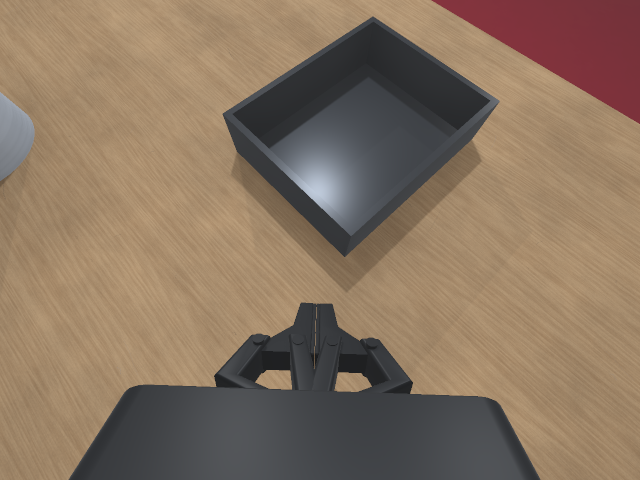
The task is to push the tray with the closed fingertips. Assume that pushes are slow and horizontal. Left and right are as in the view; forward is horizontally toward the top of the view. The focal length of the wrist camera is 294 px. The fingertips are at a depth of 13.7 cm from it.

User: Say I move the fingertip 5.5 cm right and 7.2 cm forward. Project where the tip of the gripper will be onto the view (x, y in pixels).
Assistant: [414, 180]

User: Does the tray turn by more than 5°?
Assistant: No.
